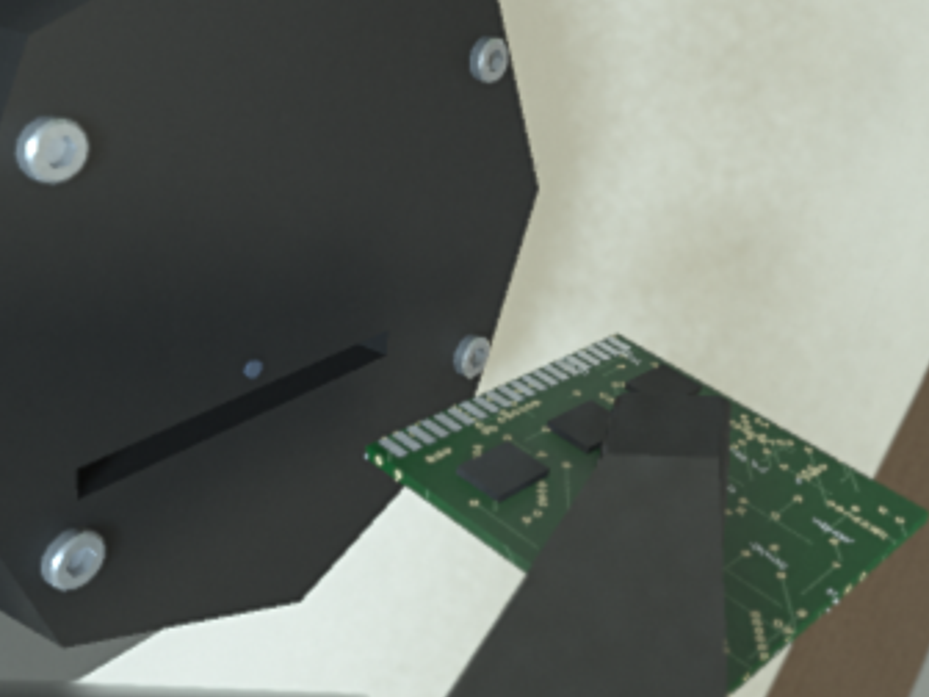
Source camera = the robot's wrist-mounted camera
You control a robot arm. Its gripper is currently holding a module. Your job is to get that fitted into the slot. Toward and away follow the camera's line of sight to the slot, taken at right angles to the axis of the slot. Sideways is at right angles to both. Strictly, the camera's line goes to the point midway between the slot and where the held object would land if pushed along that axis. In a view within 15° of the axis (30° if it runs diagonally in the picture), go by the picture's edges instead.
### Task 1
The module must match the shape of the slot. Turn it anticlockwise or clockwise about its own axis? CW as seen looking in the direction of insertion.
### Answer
Clockwise
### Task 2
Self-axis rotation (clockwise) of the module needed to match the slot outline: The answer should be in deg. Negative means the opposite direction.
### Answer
2
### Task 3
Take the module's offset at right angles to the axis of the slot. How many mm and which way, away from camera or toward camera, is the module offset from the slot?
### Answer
18.0 mm away from the camera.
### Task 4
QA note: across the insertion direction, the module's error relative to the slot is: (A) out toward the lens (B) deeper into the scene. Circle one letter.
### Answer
B
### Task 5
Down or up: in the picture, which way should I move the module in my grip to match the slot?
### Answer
down
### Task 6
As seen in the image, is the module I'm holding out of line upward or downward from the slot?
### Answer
upward
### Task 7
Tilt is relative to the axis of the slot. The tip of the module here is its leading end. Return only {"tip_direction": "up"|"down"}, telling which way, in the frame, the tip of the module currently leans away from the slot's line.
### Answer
{"tip_direction": "up"}
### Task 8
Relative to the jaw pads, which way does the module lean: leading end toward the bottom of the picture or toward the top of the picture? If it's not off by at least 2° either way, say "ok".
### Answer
Up
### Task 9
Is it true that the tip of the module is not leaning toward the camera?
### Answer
Yes
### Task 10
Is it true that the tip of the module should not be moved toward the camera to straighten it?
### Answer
No
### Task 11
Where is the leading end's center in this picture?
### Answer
(503,388)
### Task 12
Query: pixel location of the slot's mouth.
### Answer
(252,404)
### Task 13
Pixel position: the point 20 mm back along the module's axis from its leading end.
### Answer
(624,465)
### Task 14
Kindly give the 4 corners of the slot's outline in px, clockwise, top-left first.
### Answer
(75,468), (388,330), (387,355), (77,500)
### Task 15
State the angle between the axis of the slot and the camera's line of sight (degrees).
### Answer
49
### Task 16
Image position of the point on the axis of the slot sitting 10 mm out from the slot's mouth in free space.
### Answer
(316,432)
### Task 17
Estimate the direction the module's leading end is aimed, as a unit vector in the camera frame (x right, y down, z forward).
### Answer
[-0.79, -0.37, 0.48]
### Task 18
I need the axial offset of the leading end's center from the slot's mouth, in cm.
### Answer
1.88
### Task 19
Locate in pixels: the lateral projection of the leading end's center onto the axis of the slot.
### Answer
(376,458)
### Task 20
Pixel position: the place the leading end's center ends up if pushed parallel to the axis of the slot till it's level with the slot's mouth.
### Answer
(387,343)
